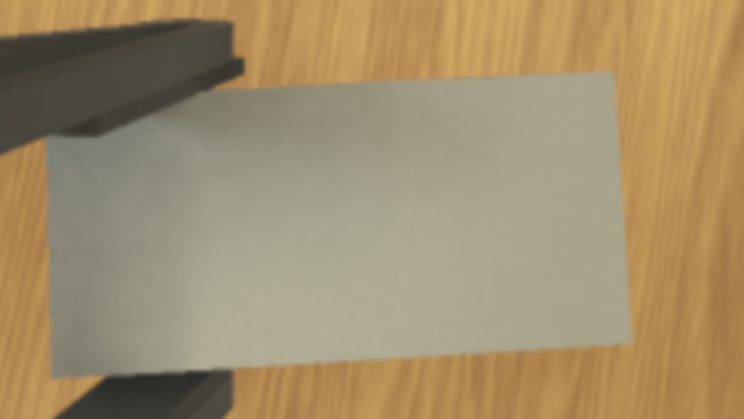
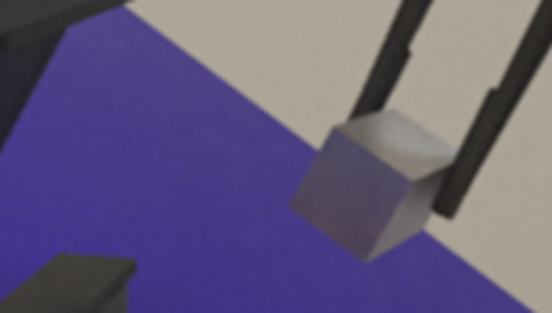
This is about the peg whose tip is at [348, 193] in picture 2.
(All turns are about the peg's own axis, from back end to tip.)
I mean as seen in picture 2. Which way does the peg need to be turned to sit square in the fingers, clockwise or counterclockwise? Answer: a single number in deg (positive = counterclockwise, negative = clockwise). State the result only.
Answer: 8
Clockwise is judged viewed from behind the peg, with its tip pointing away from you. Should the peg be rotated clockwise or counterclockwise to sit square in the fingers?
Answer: Clockwise
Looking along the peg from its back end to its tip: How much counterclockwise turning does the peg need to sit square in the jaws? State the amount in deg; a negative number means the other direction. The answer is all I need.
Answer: -8
